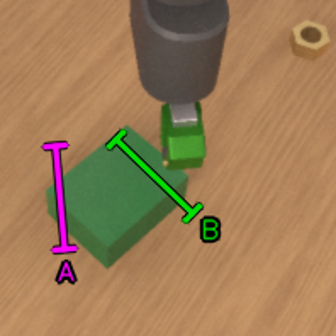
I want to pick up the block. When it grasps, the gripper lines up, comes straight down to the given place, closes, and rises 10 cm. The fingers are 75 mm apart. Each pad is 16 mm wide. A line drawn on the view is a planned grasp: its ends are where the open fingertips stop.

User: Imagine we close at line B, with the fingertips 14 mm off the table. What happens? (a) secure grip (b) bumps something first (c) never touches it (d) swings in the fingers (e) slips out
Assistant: a
